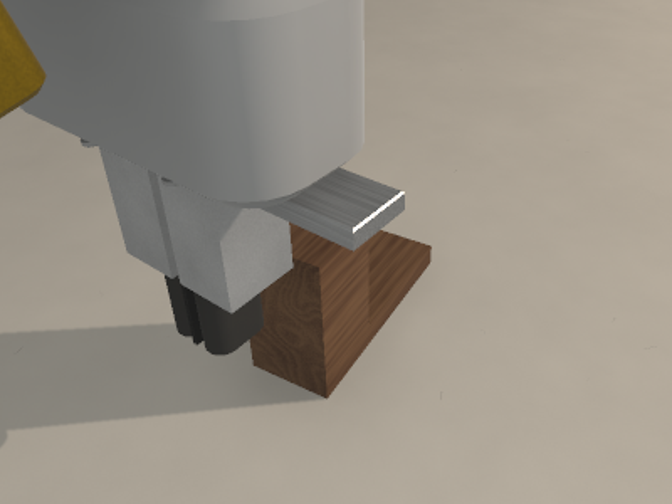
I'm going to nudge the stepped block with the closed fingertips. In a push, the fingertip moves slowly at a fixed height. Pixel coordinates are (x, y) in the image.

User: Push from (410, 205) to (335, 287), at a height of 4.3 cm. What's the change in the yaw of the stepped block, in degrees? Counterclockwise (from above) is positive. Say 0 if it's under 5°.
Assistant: -21
